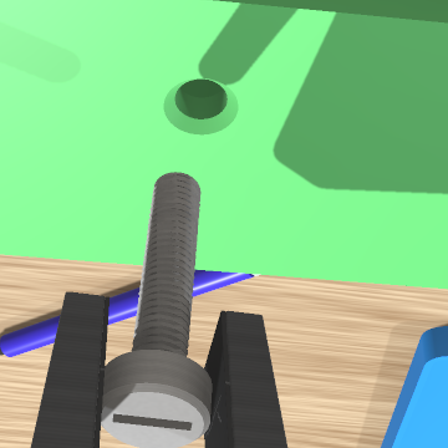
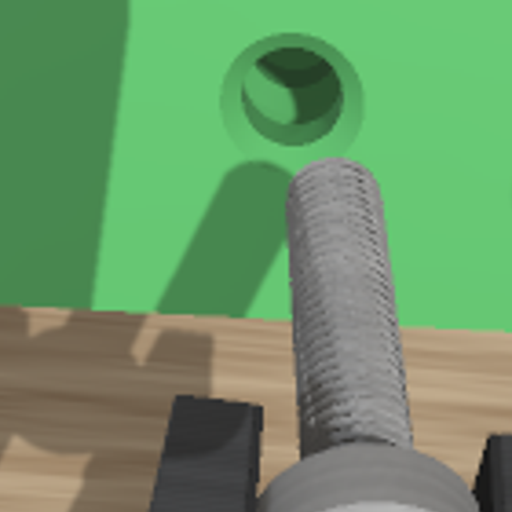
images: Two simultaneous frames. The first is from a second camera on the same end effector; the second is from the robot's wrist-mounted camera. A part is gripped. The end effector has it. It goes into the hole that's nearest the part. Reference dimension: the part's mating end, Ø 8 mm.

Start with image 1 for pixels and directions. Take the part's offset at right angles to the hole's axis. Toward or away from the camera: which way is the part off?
Toward the camera

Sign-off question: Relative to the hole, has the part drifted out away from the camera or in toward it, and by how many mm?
In toward the camera, 1 mm

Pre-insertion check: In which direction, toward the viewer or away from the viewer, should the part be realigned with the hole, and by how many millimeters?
Away from the viewer, 1 mm

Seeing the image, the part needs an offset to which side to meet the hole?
The right

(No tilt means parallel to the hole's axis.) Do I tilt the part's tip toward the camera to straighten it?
Yes.

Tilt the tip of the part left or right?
Left
